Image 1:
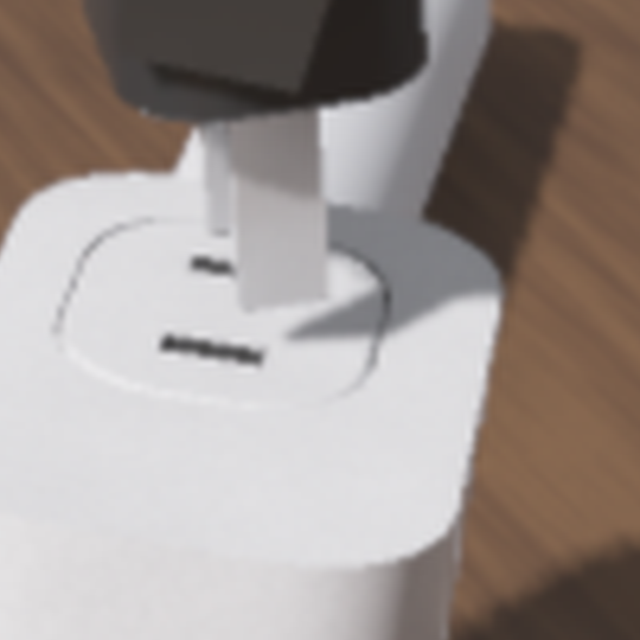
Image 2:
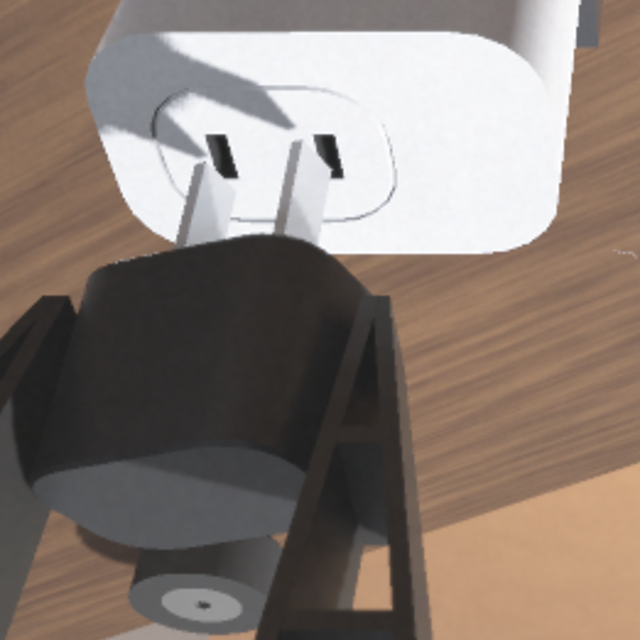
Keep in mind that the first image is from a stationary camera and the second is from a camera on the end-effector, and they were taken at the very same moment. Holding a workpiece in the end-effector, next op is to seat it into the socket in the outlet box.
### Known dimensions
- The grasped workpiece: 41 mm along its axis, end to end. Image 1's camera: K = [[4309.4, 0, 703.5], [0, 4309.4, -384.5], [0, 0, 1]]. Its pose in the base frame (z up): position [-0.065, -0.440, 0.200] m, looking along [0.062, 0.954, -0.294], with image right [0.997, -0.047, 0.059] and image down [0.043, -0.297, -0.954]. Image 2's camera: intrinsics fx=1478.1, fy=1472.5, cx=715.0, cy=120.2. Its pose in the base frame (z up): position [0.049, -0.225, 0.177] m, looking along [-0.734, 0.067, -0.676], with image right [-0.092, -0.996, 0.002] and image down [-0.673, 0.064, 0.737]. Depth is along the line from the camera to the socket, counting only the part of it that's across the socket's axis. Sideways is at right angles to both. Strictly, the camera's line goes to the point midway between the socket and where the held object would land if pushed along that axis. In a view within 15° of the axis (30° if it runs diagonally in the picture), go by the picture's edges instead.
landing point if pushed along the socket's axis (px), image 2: x=271, y=142
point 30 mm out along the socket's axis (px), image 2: x=212, y=354
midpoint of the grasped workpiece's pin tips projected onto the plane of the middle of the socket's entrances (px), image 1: x=260, y=315

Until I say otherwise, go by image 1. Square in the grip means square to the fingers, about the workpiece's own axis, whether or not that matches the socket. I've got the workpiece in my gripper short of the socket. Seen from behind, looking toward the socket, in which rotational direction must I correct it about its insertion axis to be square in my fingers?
Clockwise
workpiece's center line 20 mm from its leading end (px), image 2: x=231, y=314
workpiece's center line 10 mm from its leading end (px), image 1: x=258, y=137

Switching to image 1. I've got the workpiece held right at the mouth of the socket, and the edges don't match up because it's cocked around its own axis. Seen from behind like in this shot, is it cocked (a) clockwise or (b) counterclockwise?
b

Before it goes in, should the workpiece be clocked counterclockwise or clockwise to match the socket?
clockwise
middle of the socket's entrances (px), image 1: x=226, y=309

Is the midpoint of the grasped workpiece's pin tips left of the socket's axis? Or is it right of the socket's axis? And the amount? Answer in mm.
2 mm right

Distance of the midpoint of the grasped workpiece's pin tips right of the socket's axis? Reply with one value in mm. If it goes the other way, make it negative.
+2
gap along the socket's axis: 4 mm
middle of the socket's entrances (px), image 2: x=275, y=157
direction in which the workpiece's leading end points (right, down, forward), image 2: [-0.01, -0.79, 0.61]
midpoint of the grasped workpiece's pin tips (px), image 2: x=264, y=164

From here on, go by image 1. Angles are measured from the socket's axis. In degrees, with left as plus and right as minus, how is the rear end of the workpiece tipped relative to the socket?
+11°
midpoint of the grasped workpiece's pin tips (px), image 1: x=267, y=266
